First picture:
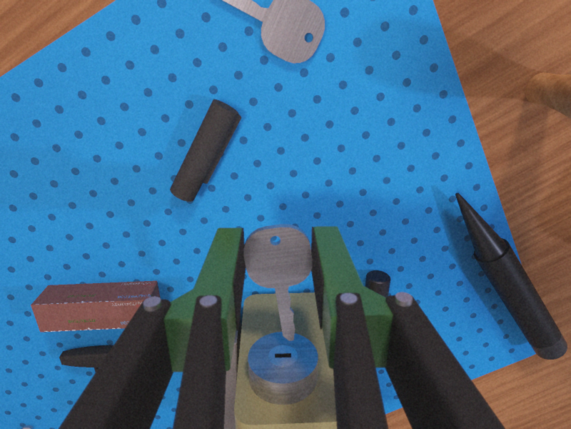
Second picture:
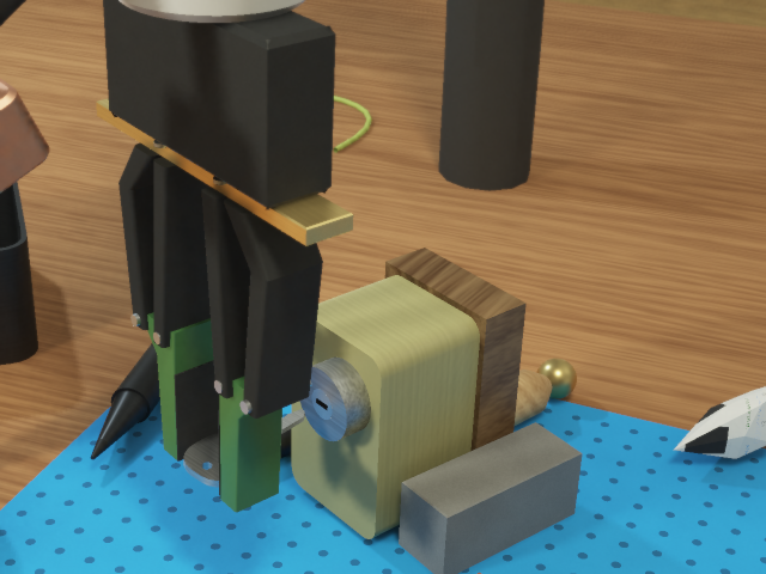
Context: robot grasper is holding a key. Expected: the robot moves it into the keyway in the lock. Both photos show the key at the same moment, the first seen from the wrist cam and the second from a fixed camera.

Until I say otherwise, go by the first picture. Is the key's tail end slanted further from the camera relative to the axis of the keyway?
yes

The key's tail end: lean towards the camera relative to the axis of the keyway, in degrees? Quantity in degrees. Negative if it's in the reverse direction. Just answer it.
-2

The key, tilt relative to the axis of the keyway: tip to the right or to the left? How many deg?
right, 7 deg

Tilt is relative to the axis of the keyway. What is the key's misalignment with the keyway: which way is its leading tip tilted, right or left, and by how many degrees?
Right, 7 degrees

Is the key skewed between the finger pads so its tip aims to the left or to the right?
right

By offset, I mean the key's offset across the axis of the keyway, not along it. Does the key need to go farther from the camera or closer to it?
Closer to the camera, by 3.2 mm.

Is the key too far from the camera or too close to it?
Too far from the camera, by 3.2 mm.
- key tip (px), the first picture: [291, 339]
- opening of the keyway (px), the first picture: [282, 355]
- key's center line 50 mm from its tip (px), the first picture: [274, 234]
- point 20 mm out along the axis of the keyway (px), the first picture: [282, 318]
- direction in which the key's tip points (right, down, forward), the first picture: [0.13, 0.92, 0.38]
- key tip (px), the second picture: [303, 412]
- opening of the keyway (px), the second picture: [322, 404]
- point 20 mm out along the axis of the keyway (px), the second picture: [279, 422]
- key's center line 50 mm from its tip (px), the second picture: [203, 471]
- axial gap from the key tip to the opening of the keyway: 6.2 mm
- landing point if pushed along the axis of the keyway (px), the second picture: [315, 406]
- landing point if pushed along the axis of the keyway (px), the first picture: [291, 350]

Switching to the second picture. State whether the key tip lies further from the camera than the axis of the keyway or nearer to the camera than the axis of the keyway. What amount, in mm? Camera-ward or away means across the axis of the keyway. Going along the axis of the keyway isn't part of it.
further, 4.8 mm

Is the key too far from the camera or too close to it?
Too far from the camera, by 4.8 mm.
